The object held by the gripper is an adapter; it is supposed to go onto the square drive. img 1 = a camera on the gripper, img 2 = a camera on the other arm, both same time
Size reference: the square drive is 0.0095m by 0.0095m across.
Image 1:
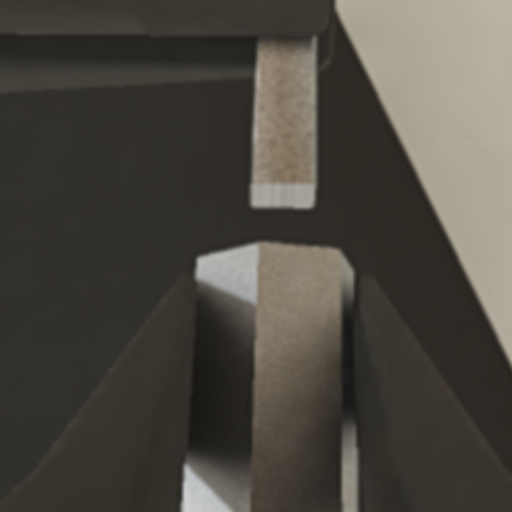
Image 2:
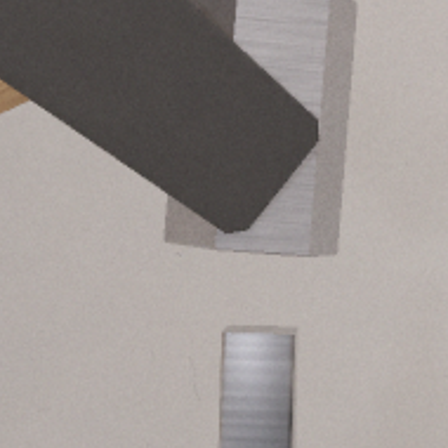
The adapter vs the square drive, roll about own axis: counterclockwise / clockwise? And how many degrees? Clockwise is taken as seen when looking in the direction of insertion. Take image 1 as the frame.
Counterclockwise, 13°
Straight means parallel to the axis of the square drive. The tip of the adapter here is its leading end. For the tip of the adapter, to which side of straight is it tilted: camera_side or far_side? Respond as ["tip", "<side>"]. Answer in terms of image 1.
["tip", "camera_side"]
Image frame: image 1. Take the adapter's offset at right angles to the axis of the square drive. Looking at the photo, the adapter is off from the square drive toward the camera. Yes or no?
Yes
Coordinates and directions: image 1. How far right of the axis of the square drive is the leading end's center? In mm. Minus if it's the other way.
-0.6
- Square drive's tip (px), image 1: (282, 196)
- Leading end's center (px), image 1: (277, 262)
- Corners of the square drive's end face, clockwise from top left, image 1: (250, 183), (315, 184), (313, 207), (251, 207)
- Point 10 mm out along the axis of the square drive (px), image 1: (281, 262)
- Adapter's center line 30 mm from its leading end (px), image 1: (272, 498)
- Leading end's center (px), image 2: (251, 249)
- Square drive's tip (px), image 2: (260, 329)
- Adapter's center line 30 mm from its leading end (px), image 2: (270, 26)
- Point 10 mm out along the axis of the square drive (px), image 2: (262, 253)
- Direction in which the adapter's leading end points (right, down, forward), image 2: [-0.08, 0.99, -0.07]
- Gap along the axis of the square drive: 10.6 mm
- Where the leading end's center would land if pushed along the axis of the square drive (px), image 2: (249, 329)
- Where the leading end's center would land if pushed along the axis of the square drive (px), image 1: (278, 192)
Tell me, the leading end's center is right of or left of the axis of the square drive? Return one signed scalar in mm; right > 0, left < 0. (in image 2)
-1.5
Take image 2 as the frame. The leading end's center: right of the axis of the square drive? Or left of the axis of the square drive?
Left
